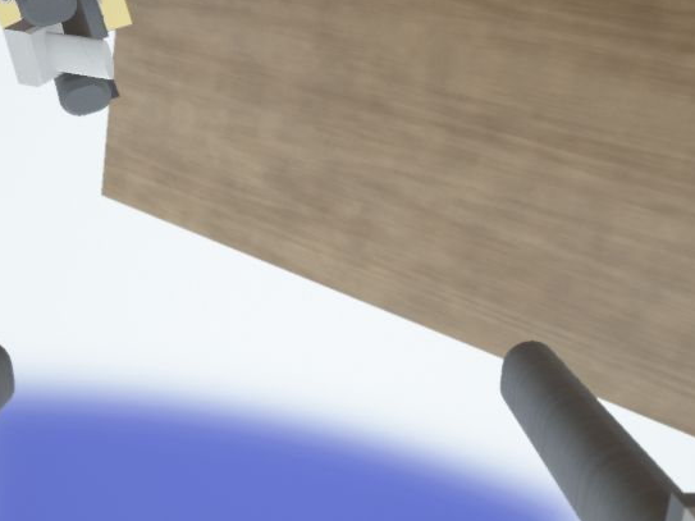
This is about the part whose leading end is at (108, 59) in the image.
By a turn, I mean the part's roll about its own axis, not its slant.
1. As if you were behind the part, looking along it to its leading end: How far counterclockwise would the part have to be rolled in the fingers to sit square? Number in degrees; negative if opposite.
-10
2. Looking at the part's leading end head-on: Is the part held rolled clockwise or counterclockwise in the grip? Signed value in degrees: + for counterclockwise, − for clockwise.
-10
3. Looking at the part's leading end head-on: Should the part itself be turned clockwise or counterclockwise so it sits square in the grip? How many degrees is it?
10 deg counterclockwise
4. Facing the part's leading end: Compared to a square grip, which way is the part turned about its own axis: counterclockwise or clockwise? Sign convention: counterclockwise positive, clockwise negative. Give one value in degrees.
-10
